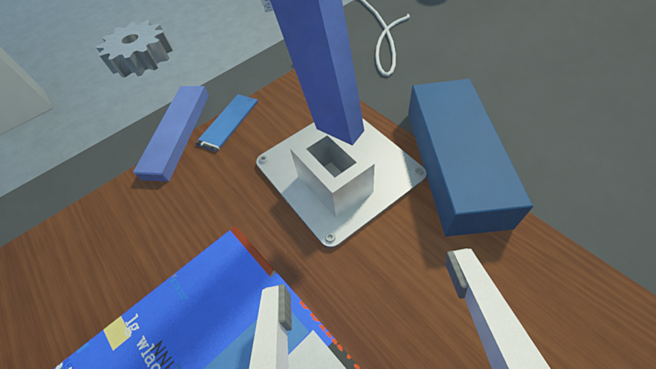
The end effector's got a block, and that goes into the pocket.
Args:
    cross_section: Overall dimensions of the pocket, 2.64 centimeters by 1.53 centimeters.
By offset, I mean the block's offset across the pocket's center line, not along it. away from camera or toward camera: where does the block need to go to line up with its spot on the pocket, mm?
away from camera, 9.4 mm
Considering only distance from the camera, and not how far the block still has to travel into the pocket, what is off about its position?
It is too close to the camera
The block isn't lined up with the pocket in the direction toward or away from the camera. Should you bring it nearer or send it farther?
Farther
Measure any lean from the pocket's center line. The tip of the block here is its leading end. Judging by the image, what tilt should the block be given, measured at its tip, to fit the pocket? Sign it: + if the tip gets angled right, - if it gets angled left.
-7°
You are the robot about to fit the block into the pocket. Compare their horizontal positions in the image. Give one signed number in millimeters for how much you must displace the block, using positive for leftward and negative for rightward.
+6.1 mm
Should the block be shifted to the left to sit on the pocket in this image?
Yes
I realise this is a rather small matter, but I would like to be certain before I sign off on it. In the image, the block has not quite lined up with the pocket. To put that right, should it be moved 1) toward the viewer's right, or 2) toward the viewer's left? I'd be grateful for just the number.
2
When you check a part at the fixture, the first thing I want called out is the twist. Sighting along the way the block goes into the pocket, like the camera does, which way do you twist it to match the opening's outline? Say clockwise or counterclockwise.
clockwise
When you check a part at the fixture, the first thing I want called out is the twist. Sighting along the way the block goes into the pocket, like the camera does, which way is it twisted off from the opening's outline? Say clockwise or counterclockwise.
counterclockwise
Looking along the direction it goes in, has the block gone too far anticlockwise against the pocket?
Yes
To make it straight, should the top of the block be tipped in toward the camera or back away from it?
It should be tipped 2 degrees back away from the camera.
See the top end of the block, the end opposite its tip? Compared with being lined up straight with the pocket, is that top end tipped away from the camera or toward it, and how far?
Toward the camera, 2 degrees.
